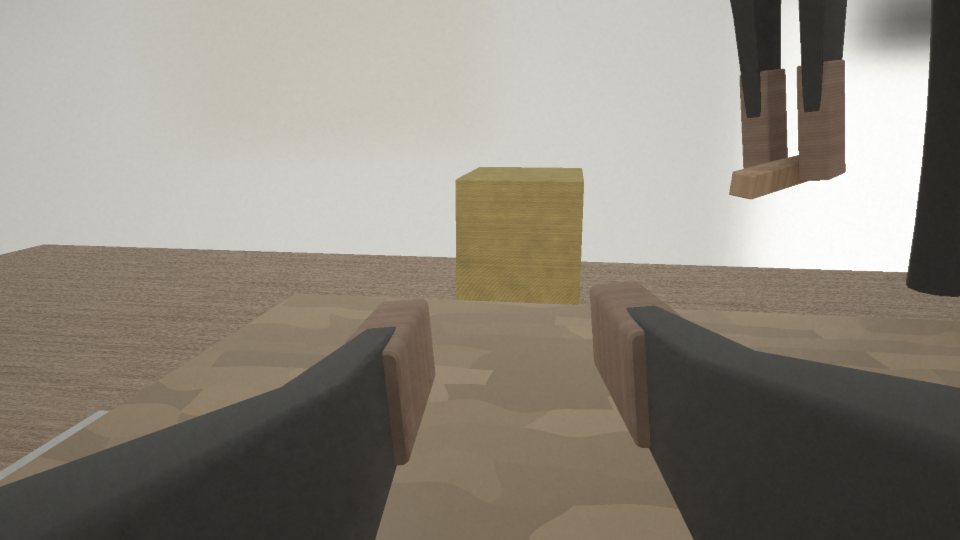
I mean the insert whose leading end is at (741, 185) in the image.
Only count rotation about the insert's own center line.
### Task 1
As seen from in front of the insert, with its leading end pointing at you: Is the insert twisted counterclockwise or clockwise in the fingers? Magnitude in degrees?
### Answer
clockwise, 12 degrees
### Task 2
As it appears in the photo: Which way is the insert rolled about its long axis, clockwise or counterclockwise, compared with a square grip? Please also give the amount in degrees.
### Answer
clockwise, 12 degrees
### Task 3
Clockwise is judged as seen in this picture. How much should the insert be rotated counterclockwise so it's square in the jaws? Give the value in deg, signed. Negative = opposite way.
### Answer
12
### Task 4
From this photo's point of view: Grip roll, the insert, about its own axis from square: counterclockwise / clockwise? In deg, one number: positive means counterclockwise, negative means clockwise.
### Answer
-12
